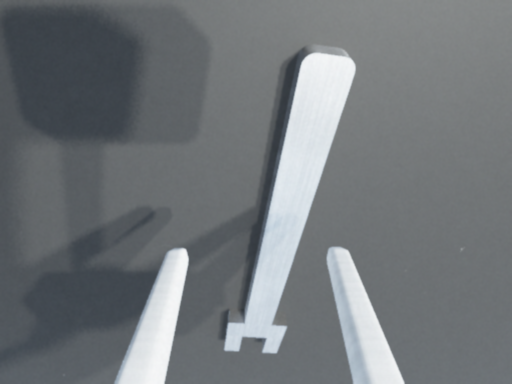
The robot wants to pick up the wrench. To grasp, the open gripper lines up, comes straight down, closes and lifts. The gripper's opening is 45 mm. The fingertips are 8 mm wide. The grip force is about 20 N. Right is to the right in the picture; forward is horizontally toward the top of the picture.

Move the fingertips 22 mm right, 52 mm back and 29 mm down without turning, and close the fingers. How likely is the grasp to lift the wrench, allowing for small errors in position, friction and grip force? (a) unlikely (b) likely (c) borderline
c
